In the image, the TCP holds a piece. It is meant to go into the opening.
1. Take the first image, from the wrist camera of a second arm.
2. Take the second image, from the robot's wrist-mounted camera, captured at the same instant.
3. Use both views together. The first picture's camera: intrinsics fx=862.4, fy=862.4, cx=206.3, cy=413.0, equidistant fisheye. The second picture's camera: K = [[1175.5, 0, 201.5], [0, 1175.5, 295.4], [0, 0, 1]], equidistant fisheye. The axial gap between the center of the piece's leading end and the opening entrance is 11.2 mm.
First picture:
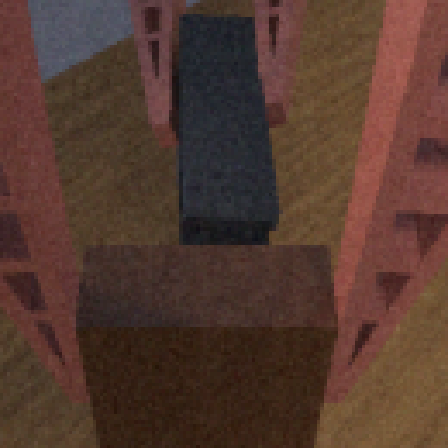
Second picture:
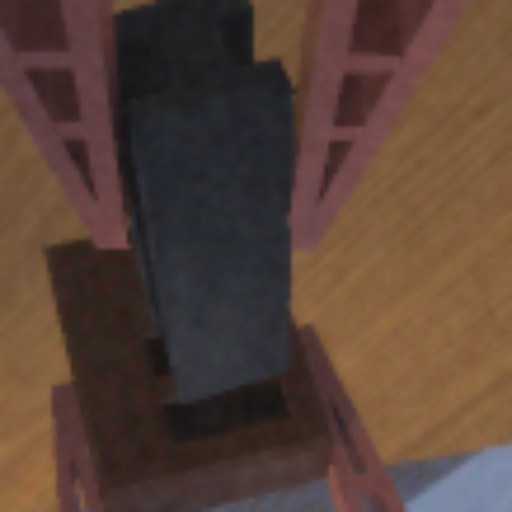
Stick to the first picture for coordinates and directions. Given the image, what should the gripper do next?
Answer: Turn the piece 4 degrees clockwise, as seen from its tail end. Then slide it straight in.
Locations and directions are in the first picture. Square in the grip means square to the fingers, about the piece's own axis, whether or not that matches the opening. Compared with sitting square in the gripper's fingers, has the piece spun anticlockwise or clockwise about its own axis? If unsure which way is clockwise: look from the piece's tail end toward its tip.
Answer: Anticlockwise
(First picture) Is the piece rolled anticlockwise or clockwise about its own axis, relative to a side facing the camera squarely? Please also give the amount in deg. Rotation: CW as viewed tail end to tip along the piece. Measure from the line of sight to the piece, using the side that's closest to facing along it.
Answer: Anticlockwise, 8 degrees
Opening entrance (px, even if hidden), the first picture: (229, 303)
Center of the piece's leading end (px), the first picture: (228, 248)
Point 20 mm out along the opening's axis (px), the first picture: (227, 211)
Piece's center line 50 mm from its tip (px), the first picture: (216, 72)
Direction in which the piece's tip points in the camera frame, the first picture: [0.03, 0.84, -0.54]
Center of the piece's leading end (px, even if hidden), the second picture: (217, 343)
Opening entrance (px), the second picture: (217, 374)
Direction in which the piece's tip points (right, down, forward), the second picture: [0.05, 0.48, 0.87]
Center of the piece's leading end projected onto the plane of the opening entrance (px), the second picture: (217, 377)
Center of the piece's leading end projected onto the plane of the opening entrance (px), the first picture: (229, 301)
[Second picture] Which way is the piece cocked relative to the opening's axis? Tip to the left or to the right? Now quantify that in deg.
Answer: Right, 2 degrees
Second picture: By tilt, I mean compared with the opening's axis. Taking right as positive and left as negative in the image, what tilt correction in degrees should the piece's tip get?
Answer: -2°
